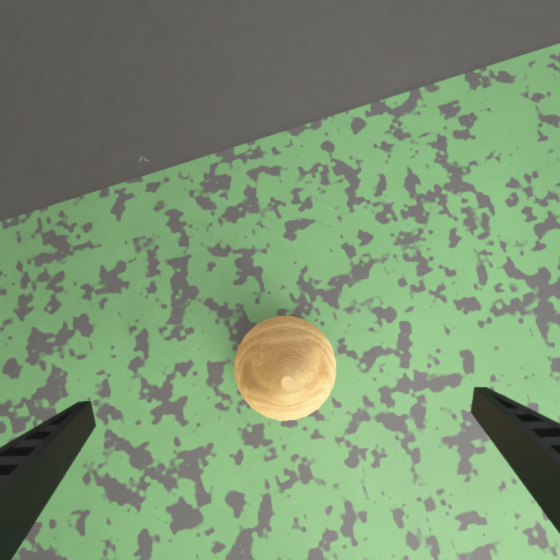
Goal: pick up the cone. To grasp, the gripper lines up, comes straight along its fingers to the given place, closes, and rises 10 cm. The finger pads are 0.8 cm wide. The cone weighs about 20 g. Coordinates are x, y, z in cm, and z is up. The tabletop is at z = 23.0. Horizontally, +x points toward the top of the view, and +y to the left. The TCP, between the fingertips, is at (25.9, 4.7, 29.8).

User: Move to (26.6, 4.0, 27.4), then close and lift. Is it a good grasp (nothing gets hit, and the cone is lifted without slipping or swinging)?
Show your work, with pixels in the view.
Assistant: Open fingertips: (153, 376) and (454, 365)
Their height above the table: 4.4 cm
Way in: clear.
The fingers overlap it by 1.2 cm from their tips.
Width at the pads: 1.3 cm
Once gripped, the pads press on it about 25° from head-on.
Weight: about 20 g
Center of mass: (285, 370)
The pads can hold that.
Answer: Yes.

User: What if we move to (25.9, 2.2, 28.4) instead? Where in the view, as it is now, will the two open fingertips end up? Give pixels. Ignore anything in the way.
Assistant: (198, 403) and (529, 392)

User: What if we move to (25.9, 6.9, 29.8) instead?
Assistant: (10, 413) and (389, 399)

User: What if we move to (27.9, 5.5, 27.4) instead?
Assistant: (110, 337) and (407, 327)

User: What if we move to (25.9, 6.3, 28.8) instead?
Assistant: (54, 406) and (399, 394)
